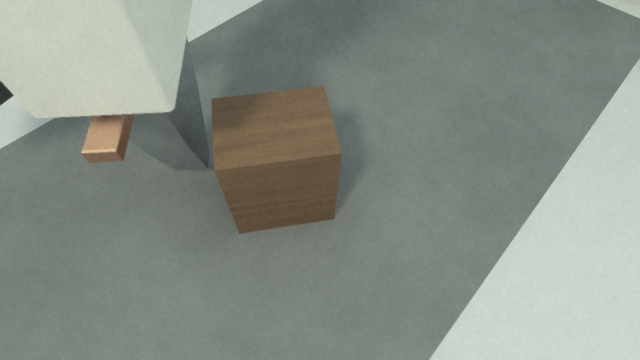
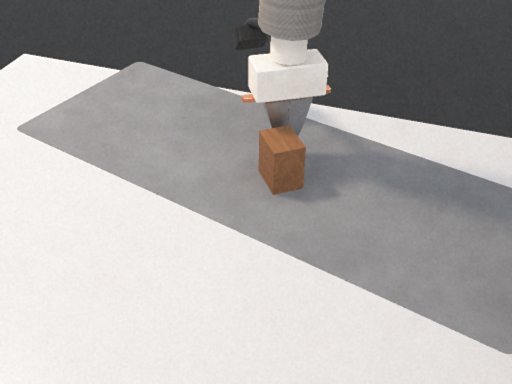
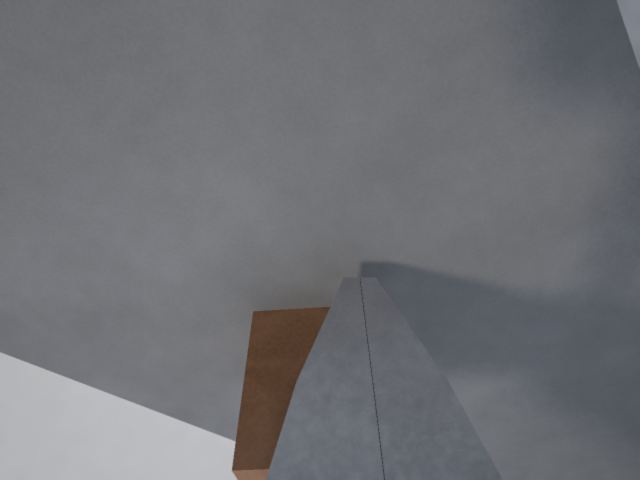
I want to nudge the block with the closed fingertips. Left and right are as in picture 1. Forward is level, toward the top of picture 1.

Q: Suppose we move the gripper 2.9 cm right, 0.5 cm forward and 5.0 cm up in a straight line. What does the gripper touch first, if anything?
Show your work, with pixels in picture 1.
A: Path of the gripper's tip: (193, 162) to (229, 89)
Height above the table: 1.0 cm to 6.1 cm
After 2.4 cm, a finger hits the block at (212, 98).
Answer: The block
